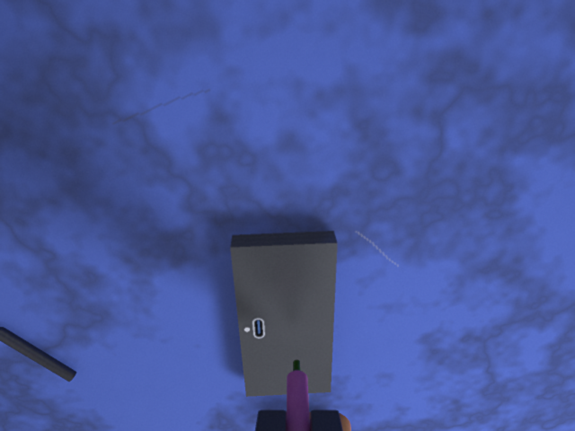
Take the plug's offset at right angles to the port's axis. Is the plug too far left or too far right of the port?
right
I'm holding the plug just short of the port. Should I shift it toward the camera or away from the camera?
I should shift it toward the camera.
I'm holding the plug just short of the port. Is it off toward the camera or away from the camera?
It's off away from the camera.
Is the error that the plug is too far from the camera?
Yes
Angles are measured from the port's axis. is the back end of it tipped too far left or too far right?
left
